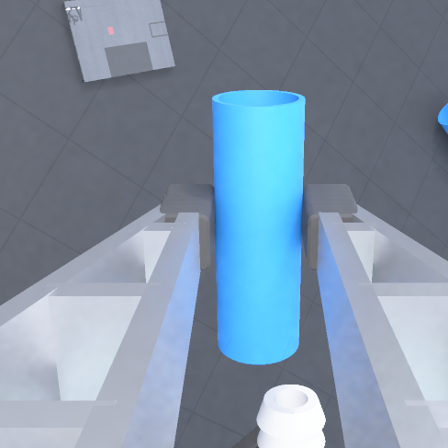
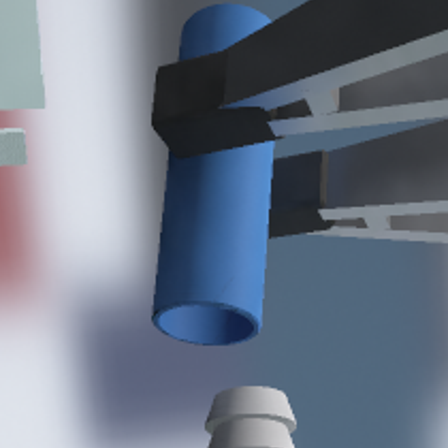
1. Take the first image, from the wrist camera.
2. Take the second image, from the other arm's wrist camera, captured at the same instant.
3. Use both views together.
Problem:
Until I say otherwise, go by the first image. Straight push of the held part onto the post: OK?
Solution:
No. Swing the held part's tail end 4 degrees further from the camera, pivoting on its leading end. Shift the held part 0.66 cm to the right and 0.45 cm nearer to the camera. Then push it straight on.
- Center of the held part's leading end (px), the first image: (258, 342)
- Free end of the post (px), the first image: (290, 398)
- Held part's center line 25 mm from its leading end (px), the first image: (258, 231)
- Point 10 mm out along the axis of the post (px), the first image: (290, 354)
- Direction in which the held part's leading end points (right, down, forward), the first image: [0.00, 0.94, 0.35]
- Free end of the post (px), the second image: (250, 398)
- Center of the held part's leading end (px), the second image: (206, 325)
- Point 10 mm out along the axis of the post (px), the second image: (249, 338)
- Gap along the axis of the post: 1.04 cm
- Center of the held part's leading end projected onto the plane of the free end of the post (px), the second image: (205, 389)
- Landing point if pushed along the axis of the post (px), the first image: (259, 387)
